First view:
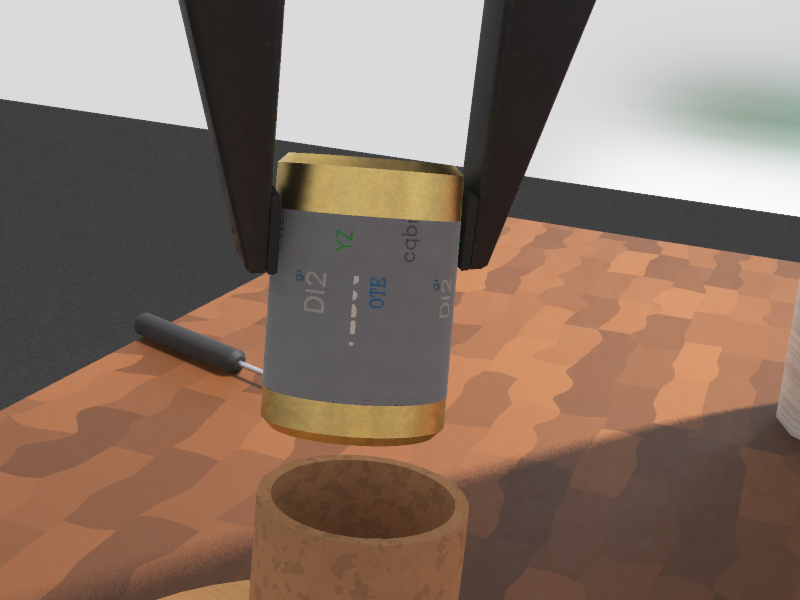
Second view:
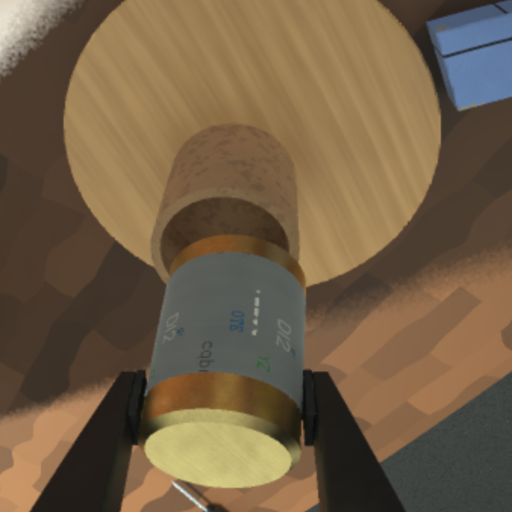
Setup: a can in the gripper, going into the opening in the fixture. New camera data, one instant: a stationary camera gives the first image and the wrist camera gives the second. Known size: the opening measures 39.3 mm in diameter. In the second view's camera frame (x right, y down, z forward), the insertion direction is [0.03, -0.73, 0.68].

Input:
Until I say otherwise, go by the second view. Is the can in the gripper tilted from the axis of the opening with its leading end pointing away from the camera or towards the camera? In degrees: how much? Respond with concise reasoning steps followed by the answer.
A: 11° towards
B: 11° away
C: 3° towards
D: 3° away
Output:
If it were straight, the can would be seen about 37° from end-on
It's seen about 48° from end-on
Its back end leans 48 - 37 = 11° away from the camera, so its leading end points towards the camera
Answer: A

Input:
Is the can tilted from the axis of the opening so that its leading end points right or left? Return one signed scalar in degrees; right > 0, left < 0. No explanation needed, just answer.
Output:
1

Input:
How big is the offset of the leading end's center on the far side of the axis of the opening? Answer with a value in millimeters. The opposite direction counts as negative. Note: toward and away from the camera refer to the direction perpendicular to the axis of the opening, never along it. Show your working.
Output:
The second view: leading end at (238, 278), opening at (224, 252)
The first view: leading end at (351, 428), opening at (363, 496)
Let g be the gap along the axis, d the offset away from the second view's camera, and s the offset to the right in the second view
s ≈ 4.6 mm
In the second view it looks 6.7 mm out along the axis: 0.58 g + 0.82 d - 0.02 s = 6.7
In the first view it looks 13.5 mm out along the axis: 0.91 g + 0.4 d - 0.09 s = 13.5
Solving: g = 16.9 mm, d = -3.7 mm
Answer: -3.7
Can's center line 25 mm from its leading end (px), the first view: (360, 307)
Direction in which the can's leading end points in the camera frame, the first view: [-0.08, 0.99, 0.08]
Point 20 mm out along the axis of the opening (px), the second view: (219, 293)
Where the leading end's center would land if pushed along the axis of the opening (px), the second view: (240, 244)
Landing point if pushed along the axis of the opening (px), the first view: (344, 503)
